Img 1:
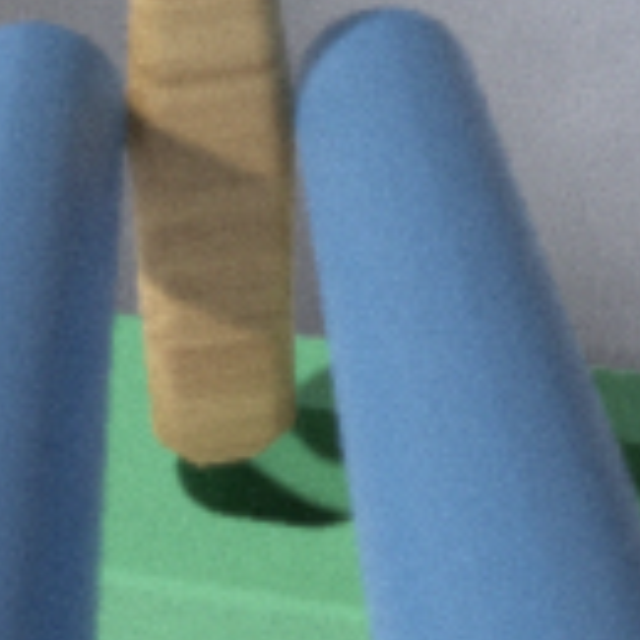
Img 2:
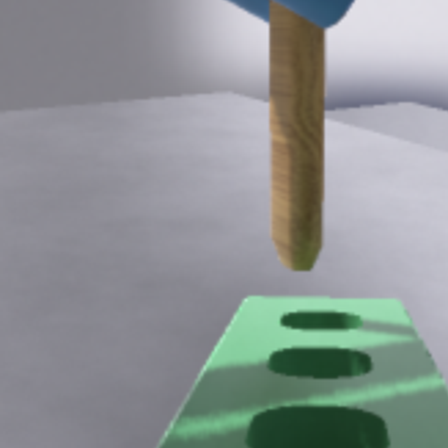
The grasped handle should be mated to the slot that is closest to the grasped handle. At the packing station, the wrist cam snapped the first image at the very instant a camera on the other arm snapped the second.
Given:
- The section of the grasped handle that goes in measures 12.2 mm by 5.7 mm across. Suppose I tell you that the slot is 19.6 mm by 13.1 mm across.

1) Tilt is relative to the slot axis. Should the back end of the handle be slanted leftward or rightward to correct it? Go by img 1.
It should be slanted leftward.

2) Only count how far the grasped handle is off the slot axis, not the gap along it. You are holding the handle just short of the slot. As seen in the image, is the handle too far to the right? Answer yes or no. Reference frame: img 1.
No

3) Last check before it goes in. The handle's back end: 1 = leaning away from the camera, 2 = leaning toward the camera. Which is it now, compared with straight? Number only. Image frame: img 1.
2

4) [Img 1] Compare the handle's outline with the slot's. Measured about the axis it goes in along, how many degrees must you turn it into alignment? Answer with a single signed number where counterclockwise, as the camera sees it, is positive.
-25 degrees

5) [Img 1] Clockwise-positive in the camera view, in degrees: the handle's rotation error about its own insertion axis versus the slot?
-25°

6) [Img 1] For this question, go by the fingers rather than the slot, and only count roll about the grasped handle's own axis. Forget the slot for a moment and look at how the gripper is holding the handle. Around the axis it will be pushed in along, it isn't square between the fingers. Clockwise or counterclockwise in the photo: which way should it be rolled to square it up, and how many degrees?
clockwise, 7 degrees

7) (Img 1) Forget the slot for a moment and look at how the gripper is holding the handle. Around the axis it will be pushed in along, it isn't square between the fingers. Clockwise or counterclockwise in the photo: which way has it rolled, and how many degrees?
counterclockwise, 7 degrees

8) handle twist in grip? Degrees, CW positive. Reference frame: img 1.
-7°

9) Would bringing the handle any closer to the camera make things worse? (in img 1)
Yes
